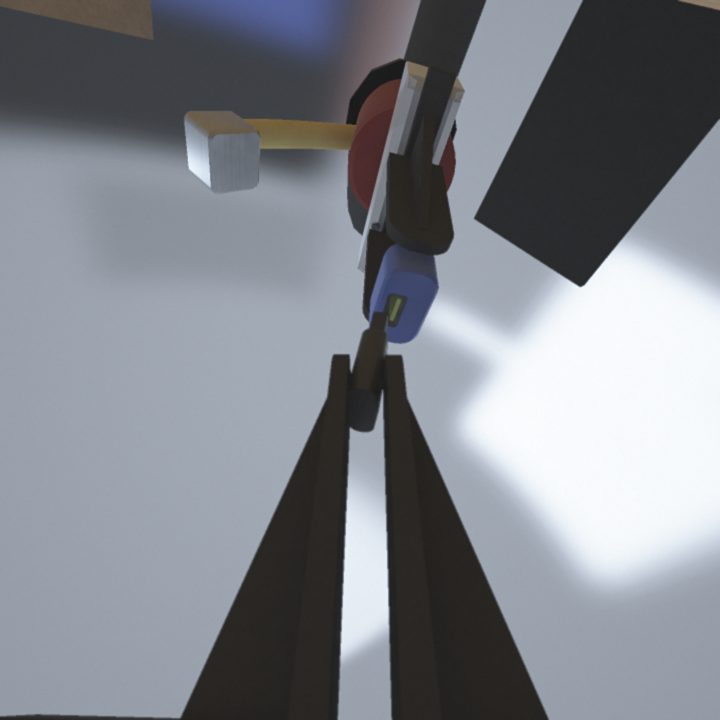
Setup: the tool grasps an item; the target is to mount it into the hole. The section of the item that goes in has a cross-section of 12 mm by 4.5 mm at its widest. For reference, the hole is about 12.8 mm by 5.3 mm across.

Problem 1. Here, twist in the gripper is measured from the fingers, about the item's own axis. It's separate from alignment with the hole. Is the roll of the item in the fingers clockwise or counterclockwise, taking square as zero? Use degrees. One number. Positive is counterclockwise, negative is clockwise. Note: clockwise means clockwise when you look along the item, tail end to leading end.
0
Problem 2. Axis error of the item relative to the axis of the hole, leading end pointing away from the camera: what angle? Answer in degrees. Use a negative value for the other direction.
3
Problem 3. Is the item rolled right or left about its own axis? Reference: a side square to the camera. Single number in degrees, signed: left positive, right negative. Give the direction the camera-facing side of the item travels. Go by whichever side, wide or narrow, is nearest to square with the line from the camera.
8
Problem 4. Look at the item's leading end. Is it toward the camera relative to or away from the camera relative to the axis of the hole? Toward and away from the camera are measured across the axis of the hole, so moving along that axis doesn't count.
toward
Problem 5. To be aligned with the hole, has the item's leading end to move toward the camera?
no
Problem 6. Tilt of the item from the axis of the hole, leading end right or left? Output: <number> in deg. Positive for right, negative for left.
6
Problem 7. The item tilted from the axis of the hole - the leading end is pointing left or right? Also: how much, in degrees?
right, 6°
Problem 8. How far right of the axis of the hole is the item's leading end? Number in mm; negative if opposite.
-4.0
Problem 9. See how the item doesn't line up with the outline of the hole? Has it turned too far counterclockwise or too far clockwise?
counterclockwise
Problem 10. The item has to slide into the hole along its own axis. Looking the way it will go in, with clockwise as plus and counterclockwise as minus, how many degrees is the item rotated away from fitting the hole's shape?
-13°
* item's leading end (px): (380, 326)
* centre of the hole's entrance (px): (392, 311)
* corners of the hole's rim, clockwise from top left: (390, 294), (406, 298), (394, 326), (380, 323)
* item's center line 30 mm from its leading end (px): (364, 397)
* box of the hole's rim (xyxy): [380, 294, 406, 326]
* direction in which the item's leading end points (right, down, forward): [0.18, -0.68, 0.72]
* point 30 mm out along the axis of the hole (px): (392, 377)
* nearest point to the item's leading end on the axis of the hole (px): (392, 332)
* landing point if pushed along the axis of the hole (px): (381, 306)
